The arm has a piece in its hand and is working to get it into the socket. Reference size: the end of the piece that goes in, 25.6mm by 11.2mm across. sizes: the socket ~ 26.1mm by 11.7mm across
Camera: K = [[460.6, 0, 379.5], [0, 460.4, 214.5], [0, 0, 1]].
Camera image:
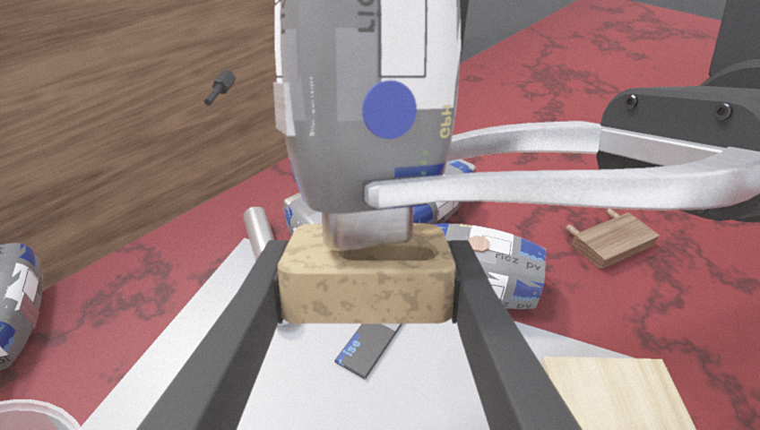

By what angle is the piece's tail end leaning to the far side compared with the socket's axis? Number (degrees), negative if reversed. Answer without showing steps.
2
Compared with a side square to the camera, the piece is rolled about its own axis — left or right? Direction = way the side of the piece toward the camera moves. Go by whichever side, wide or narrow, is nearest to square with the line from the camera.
Right
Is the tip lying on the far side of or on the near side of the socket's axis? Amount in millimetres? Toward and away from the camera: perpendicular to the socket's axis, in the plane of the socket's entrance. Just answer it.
0.0 mm
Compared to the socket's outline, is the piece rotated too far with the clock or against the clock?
against
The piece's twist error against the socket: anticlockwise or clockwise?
The twist error is anticlockwise.
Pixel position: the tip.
[368, 240]
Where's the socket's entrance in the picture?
[388, 250]
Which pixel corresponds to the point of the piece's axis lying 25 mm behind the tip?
[367, 152]
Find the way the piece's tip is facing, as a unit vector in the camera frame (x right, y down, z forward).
[0.00, 0.96, 0.29]
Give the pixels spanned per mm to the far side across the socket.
1.4
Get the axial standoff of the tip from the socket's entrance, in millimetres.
3.2
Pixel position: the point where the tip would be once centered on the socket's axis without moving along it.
[388, 240]
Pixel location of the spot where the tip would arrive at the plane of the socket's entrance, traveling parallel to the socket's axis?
[368, 250]
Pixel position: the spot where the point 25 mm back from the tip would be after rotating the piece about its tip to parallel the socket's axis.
[367, 153]
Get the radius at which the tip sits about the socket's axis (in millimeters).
5.8
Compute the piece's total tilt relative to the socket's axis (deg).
2
